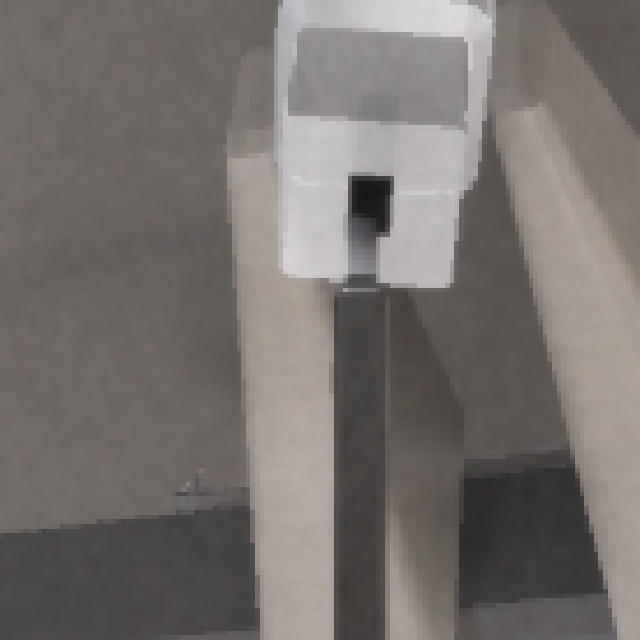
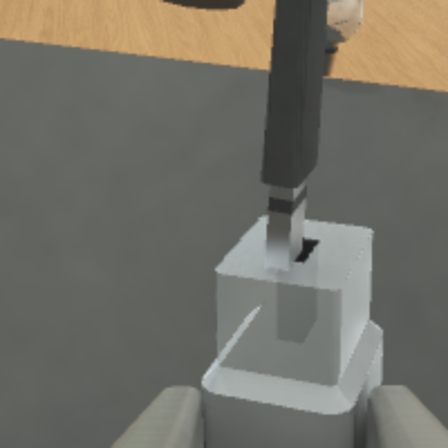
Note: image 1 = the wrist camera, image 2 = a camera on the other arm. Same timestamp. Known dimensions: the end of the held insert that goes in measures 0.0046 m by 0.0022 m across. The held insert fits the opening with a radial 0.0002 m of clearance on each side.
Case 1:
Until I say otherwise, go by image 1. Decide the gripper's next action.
Swing the held insert's back end 4° left, pivoting on its leading end. Shift the held insert 3.0 mm to the near side. Then push it straight in.

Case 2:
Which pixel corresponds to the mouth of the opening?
x=369, y=205

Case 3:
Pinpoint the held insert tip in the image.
x=360, y=240

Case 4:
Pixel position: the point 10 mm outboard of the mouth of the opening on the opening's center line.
x=359, y=309

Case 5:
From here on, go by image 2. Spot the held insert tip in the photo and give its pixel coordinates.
x=283, y=259

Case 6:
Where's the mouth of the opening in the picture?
x=297, y=249

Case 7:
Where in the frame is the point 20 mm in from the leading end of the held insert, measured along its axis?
x=299, y=48

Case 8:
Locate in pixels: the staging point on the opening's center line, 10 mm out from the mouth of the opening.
x=298, y=150

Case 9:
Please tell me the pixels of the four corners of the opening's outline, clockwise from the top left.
x=292, y=237, x=317, y=240, x=303, y=261, x=276, y=258

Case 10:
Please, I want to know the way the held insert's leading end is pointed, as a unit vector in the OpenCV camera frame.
[-0.07, 0.94, 0.34]

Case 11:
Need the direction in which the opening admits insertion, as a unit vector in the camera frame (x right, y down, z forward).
[0.00, 0.95, 0.33]

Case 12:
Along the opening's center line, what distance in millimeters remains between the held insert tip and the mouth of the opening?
0.2 mm

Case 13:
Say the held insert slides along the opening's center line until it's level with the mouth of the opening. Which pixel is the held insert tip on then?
x=283, y=261

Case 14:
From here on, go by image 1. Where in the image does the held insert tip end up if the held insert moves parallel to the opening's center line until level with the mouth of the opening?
x=360, y=237

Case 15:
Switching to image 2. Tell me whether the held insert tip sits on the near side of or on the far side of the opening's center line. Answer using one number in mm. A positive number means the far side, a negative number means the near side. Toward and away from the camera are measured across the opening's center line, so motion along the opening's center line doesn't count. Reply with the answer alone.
-2.7

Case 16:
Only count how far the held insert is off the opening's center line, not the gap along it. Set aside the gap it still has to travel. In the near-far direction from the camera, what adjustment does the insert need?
Move it farther from the camera.
